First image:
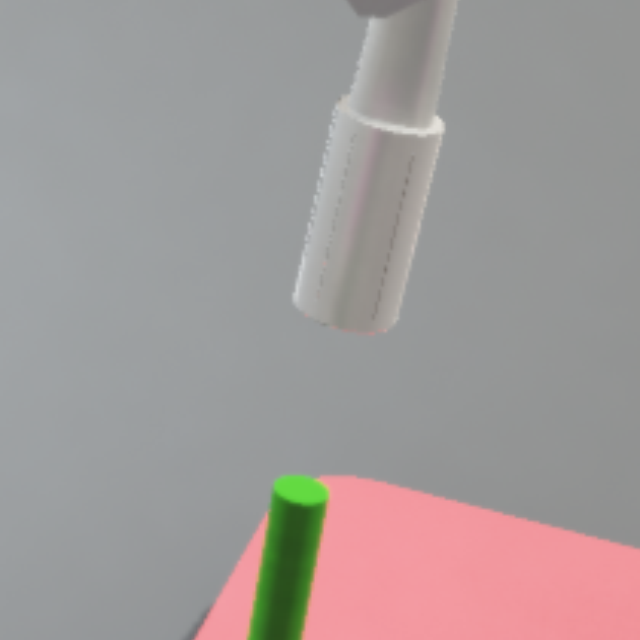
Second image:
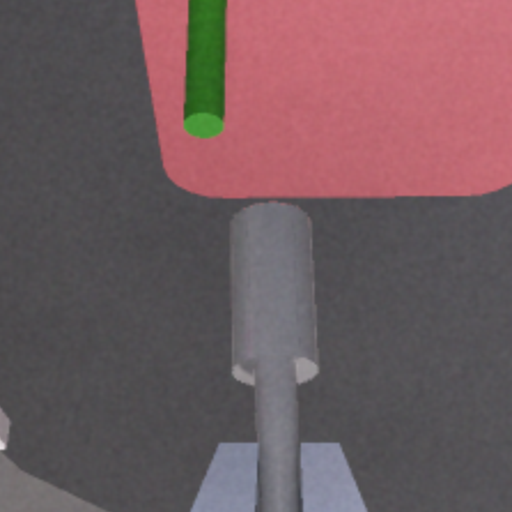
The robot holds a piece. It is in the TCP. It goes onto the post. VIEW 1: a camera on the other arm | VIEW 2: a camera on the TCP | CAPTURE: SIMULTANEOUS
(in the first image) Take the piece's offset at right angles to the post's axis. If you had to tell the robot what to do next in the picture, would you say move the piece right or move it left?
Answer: I'd say move it left.
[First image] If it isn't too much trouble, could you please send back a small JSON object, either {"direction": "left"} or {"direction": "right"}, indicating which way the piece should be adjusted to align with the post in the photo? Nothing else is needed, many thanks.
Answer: {"direction": "left"}
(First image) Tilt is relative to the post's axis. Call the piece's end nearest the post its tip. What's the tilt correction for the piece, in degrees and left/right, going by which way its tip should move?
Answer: 3° right
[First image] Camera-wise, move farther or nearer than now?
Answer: Nearer
